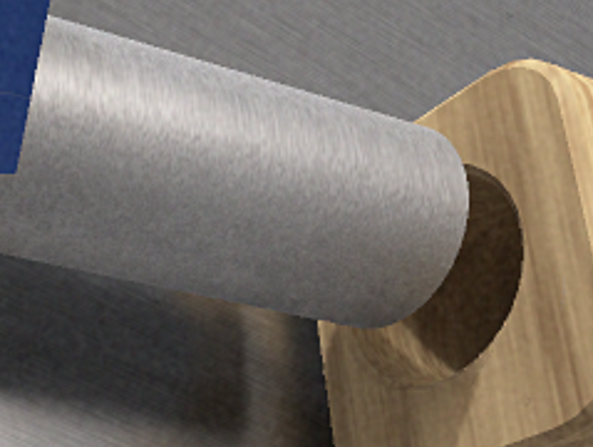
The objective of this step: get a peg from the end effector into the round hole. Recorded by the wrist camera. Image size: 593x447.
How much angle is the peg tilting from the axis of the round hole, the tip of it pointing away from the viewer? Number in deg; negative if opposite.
-0.8
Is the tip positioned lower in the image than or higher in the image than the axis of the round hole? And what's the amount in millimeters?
Higher, 6 mm
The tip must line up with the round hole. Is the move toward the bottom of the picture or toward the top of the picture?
Down
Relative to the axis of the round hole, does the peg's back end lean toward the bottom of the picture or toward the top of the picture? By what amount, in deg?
Down, 0.8°
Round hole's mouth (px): (424, 277)
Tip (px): (384, 227)
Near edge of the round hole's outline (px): (508, 300)
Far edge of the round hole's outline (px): (351, 256)
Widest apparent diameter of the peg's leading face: 213 px
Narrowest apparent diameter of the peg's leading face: 144 px
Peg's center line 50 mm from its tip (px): (109, 158)
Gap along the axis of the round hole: 11 mm
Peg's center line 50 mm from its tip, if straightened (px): (113, 154)
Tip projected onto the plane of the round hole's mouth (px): (435, 241)
